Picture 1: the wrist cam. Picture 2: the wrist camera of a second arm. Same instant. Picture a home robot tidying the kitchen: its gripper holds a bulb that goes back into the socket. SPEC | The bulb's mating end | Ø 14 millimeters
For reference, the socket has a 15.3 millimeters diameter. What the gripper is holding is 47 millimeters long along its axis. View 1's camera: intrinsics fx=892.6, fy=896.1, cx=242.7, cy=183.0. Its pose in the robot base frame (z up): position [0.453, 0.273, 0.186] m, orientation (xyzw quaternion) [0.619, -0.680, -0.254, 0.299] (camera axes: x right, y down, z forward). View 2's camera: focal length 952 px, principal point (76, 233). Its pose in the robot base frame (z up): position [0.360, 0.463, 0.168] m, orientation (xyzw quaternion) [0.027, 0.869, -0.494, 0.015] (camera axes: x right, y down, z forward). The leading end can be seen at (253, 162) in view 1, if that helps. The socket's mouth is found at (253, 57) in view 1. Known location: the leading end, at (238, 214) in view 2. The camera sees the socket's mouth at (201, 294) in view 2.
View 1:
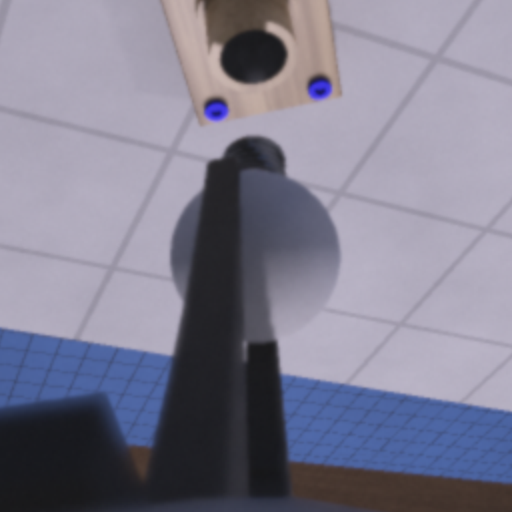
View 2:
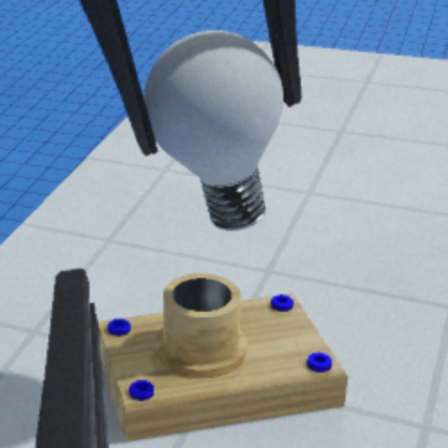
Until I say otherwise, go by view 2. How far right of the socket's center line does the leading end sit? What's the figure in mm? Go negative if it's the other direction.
8

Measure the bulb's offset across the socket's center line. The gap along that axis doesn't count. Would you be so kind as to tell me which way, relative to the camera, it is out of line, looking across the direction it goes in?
Toward the camera

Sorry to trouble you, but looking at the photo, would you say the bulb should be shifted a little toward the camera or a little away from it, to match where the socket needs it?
away

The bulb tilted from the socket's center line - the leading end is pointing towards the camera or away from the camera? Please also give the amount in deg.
Away, 7°

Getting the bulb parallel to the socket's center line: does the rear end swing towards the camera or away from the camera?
Away

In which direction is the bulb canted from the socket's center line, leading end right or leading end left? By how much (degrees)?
Right, 12°

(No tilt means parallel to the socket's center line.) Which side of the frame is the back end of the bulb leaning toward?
Left
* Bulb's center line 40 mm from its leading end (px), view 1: (255, 285)
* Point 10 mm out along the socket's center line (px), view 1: (258, 86)
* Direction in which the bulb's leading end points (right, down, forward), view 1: [0.00, -0.55, 0.84]
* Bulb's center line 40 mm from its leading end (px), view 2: (205, 68)
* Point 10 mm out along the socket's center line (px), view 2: (202, 261)
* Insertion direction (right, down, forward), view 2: [0.05, 0.86, 0.51]
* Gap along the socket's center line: 25 mm
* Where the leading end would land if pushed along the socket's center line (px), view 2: (235, 298)
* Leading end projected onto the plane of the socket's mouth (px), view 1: (242, 86)

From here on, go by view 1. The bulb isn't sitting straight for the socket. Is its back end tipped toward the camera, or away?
Toward
